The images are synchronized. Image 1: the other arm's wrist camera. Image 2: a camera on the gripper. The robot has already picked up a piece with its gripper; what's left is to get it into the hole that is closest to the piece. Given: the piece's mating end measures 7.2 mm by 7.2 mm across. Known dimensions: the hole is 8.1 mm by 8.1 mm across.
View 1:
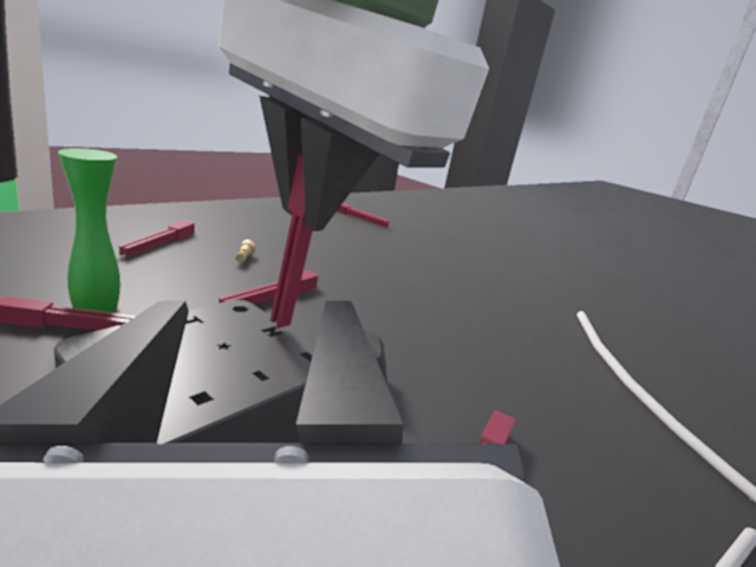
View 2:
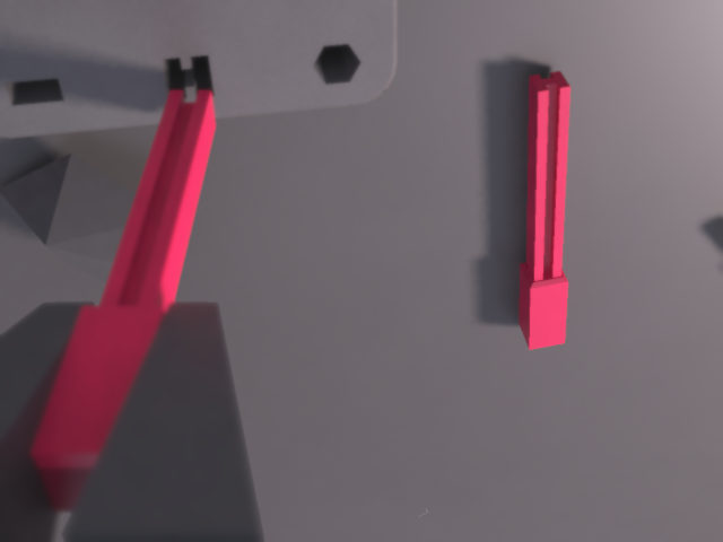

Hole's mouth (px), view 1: (272, 331)
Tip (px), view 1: (280, 322)
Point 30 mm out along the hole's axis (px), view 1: (278, 272)
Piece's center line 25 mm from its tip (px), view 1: (290, 277)
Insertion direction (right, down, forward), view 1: [-0.17, 0.91, 0.37]
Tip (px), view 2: (193, 108)
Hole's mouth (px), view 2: (188, 78)
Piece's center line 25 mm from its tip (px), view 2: (170, 190)
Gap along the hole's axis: 3.5 mm
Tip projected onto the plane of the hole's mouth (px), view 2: (193, 98)
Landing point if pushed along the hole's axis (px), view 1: (279, 329)

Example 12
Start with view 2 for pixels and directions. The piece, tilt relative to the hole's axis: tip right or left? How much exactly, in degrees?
8.5° right

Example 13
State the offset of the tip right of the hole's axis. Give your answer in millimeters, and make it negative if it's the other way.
+0.8

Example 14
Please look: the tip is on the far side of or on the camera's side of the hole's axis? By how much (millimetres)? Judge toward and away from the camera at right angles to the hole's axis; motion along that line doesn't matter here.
4.1 mm to the far side

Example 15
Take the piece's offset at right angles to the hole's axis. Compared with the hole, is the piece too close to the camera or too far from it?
Too far

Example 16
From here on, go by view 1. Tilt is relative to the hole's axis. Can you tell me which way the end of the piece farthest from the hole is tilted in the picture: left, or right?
Right

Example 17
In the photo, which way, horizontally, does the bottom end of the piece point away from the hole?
Left

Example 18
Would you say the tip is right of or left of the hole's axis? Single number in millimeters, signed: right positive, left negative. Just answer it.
+3.1

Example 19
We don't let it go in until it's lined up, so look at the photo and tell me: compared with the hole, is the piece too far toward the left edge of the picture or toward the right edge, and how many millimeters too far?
Toward the right edge, 3.1 mm

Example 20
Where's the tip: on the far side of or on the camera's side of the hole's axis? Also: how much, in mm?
2.9 mm to the far side

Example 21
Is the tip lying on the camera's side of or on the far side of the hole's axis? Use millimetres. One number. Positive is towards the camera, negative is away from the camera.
-2.9
